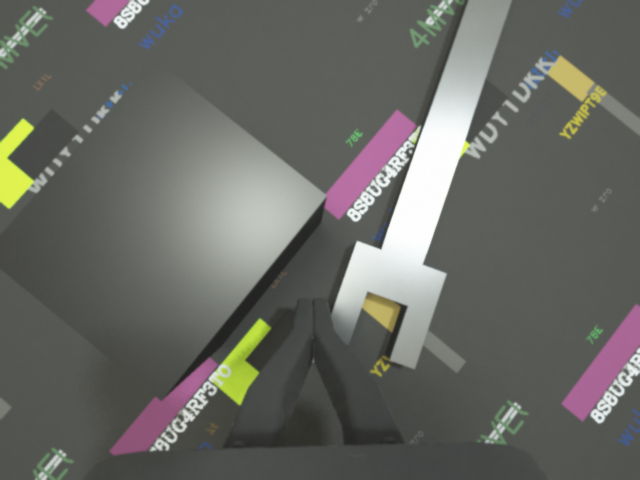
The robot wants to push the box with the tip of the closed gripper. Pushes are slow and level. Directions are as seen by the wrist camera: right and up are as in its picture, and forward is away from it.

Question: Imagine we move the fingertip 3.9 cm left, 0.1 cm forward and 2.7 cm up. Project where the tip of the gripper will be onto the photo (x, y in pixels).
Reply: [234, 257]

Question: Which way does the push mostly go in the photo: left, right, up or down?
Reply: left

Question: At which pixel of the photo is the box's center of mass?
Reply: [195, 234]

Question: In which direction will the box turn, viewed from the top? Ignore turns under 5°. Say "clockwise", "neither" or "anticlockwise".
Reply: neither

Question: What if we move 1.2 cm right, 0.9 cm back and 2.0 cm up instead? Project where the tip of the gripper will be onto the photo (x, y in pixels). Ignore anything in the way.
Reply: [337, 273]

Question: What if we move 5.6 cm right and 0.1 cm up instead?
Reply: [427, 311]
